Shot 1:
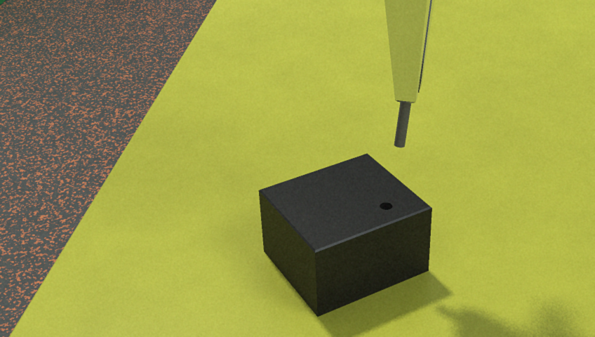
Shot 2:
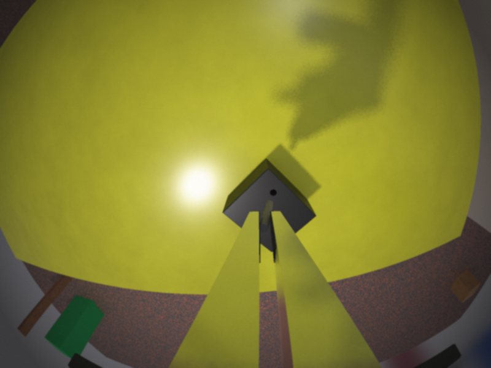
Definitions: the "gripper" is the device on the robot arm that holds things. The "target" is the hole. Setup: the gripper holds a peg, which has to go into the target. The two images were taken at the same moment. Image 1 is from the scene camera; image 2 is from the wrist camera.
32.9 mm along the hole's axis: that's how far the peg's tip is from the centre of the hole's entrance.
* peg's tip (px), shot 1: [399, 145]
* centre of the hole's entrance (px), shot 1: [386, 206]
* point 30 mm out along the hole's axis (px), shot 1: [387, 155]
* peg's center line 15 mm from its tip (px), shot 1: [403, 116]
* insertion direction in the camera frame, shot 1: [0.04, 0.83, 0.55]
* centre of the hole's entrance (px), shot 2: [273, 192]
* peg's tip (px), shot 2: [269, 203]
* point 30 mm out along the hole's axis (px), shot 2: [276, 207]
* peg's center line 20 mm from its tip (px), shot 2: [266, 214]
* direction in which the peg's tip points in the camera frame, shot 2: [0.20, -0.25, 0.95]
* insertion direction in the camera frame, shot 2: [0.05, -0.33, 0.94]
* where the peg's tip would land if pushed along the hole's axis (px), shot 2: [267, 187]
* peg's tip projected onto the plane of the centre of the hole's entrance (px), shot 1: [397, 201]
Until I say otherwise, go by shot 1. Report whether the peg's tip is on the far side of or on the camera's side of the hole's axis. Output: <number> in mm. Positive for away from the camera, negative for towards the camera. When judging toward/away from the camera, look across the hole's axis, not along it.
4.3
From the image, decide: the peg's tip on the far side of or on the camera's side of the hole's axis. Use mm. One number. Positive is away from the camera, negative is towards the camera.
4.3
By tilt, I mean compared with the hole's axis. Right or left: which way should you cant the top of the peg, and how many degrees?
Left, 6.2 degrees
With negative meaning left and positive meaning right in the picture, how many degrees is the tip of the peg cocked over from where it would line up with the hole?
-6.2°
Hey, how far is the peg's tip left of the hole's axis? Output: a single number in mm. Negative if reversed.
-5.7
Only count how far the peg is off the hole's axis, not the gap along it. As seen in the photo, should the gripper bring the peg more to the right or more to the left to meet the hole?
It should bring it more to the left.
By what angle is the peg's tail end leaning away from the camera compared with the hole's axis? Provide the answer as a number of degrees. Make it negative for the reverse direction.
7.3
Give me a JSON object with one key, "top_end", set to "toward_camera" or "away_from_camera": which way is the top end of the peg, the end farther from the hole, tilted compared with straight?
{"top_end": "away_from_camera"}
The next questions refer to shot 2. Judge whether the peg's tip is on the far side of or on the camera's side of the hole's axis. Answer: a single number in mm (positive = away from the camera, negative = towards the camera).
-5.7
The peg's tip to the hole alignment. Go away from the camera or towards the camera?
away
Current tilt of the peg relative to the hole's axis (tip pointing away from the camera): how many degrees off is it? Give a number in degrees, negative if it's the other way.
6.2
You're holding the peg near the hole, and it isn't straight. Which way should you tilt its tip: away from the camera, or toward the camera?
toward
